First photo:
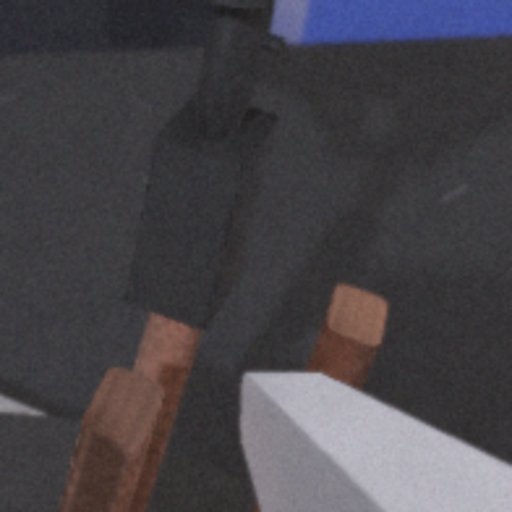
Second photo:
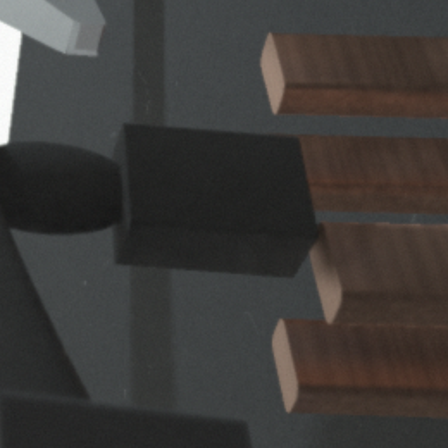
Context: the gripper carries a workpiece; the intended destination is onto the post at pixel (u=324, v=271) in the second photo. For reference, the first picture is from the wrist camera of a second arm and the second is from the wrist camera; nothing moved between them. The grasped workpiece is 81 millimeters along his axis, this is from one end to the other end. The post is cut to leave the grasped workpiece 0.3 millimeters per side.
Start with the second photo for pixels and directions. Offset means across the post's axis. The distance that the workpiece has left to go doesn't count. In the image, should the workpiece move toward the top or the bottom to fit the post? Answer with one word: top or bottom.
bottom
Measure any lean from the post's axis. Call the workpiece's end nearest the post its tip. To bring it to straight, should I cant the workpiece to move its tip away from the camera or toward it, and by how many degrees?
Tip toward the camera, 2°
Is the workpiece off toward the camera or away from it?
away
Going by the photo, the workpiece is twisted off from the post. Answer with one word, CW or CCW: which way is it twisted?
CW
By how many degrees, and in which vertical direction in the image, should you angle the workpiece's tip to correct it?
3° up
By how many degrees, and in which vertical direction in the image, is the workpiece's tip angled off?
3° down
